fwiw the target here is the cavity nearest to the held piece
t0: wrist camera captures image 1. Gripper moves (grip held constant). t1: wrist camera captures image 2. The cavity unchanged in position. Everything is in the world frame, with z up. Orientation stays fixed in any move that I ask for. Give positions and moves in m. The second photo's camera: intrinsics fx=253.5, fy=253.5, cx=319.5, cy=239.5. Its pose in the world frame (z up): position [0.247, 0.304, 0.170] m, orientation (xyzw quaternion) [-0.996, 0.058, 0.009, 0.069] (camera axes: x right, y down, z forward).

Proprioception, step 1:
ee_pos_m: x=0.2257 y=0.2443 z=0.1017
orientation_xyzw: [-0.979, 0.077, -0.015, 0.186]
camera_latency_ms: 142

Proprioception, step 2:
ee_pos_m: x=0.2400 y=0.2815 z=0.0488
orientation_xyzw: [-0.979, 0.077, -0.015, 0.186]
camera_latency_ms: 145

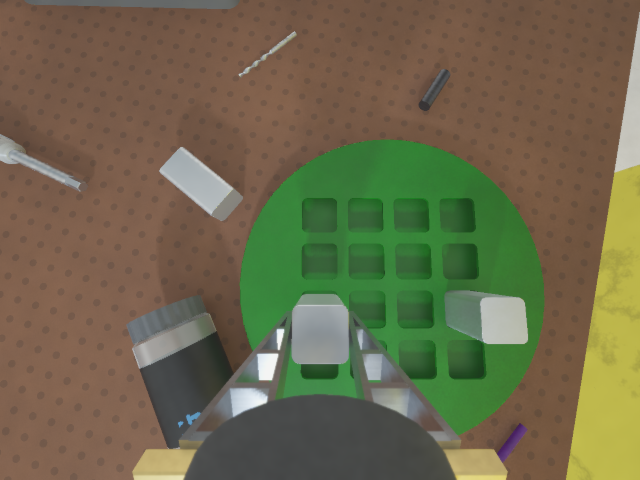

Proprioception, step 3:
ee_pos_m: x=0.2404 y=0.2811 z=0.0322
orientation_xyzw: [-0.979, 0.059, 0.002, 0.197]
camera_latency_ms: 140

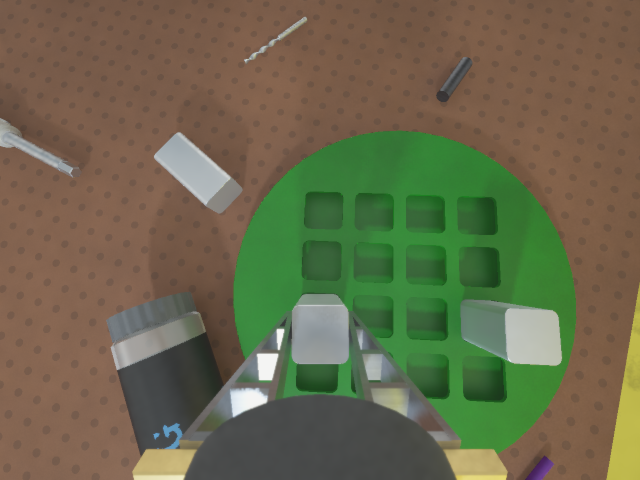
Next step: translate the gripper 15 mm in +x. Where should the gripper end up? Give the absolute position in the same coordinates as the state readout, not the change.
x=0.2554 y=0.2811 z=0.0322
